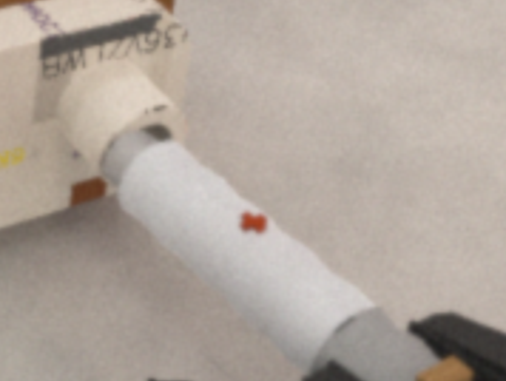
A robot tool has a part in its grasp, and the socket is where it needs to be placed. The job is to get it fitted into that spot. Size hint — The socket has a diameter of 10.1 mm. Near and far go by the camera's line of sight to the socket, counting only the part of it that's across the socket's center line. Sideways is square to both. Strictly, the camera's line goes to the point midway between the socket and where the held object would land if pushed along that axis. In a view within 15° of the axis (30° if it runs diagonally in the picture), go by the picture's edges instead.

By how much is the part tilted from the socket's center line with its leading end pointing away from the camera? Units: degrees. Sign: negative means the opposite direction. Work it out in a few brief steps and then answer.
Leading end at [127, 155]
50 mm back along its center line: [355, 354]
If it were straight, that would be at [331, 377]
The difference has a component of 0.1 px towards the camera
At about 3.41 px/mm, that's 0.1 / 3.41 = 0.0 mm
Its rear end leans asin(0.0 / 50) = 0° that way
Answer: 0
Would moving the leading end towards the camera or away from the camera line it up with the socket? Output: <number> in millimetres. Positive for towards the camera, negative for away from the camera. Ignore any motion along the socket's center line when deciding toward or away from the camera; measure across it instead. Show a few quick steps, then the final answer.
Leading end at [127, 155], socket at [145, 149]
Gap along the axis ≈ 0.5 mm
Pushed straight in, it lands at [125, 153]
Its miss has a component of 10.2 px towards the camera
Scale that way ≈ 3.85 px/mm
Offset = 10.2 / 3.85 = 2.6 mm
Answer: -2.6
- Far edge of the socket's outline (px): [158, 163]
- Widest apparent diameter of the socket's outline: 62 px
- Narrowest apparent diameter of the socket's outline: 38 px
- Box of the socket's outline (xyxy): [118, 123, 171, 174]
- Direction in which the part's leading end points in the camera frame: [-0.51, -0.49, 0.71]
